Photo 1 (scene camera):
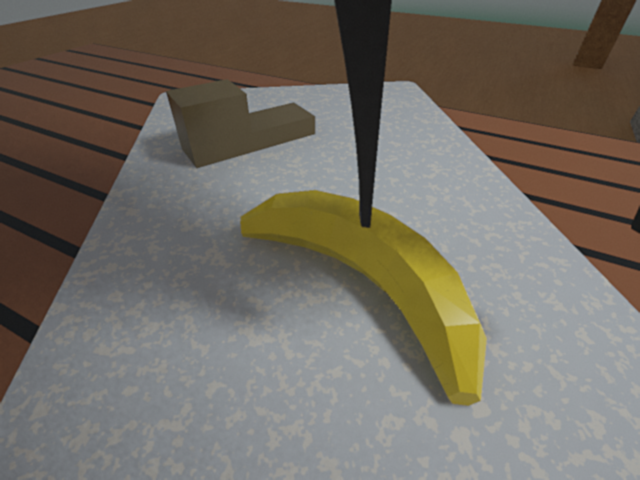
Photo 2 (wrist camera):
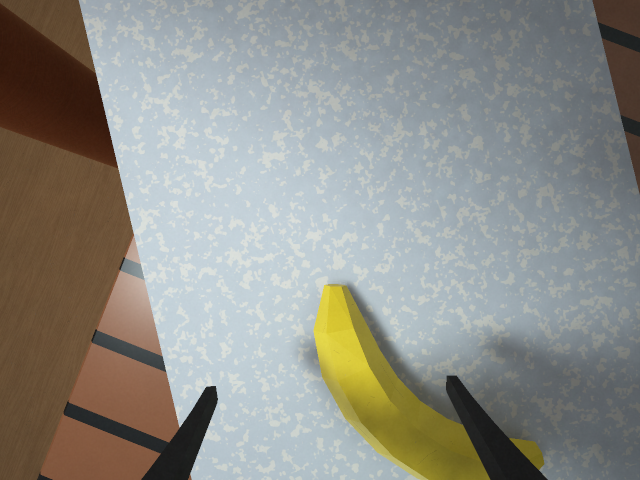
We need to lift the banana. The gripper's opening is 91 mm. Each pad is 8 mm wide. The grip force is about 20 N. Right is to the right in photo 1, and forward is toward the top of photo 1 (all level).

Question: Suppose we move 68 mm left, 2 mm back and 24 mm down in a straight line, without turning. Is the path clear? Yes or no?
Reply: Yes
